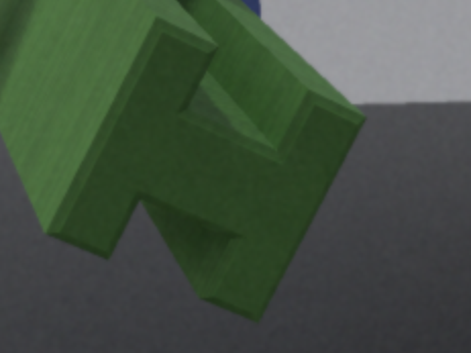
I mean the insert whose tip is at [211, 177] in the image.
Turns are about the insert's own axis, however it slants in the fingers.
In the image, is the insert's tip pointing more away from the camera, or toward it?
Toward
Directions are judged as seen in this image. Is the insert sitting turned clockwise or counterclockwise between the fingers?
Clockwise
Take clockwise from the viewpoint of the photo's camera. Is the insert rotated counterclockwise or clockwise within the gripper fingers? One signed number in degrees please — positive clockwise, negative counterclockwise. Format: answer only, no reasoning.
18
